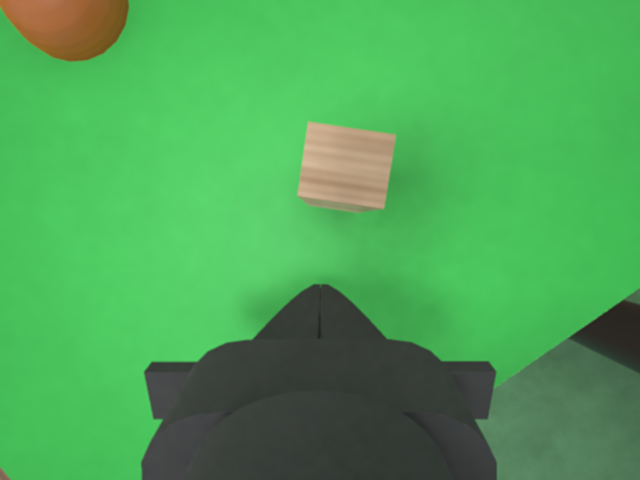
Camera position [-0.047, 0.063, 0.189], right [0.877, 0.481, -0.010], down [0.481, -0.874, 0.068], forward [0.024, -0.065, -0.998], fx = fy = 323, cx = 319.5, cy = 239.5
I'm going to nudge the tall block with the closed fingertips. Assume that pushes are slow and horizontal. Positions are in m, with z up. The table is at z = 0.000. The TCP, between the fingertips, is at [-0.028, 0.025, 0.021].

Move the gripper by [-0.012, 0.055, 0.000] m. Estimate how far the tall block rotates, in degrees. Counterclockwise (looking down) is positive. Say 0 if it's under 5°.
25
